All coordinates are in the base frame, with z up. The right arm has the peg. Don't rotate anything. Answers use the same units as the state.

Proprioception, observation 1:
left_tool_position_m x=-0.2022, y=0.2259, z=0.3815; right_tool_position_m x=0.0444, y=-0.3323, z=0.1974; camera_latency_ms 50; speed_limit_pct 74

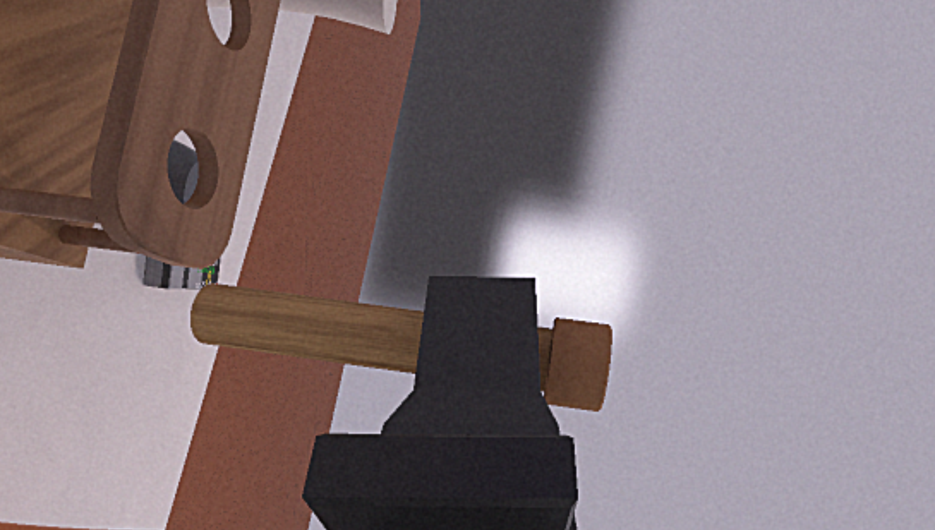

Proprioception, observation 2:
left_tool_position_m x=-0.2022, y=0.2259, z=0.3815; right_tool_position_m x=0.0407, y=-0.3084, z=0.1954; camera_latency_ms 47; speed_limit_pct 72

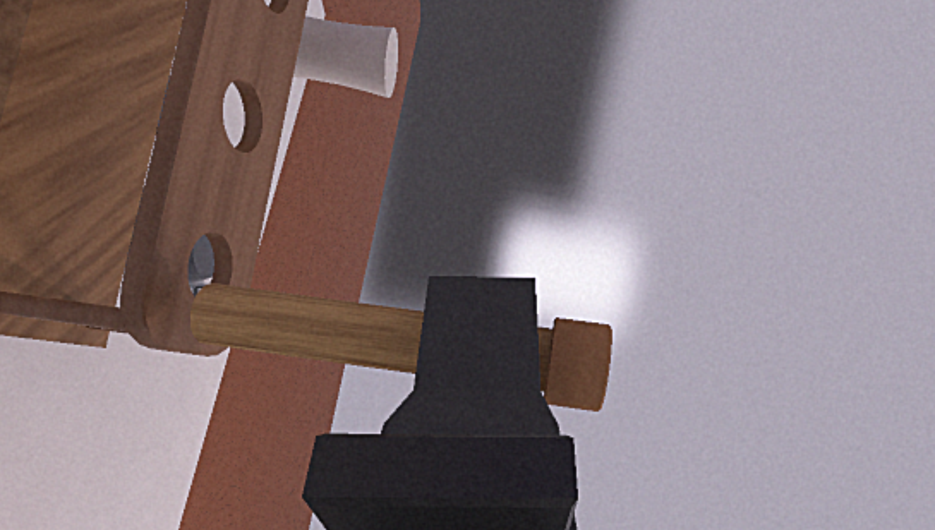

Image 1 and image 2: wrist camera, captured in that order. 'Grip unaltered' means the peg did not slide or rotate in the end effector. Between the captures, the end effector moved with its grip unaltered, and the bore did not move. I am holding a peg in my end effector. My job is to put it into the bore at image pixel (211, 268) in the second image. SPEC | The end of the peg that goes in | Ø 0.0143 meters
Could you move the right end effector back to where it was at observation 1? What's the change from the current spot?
x=0.0037, y=-0.0239, z=0.0020
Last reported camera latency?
47 ms
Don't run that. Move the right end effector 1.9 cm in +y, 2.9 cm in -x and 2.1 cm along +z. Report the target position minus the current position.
x=-0.0290, y=0.0190, z=0.0210
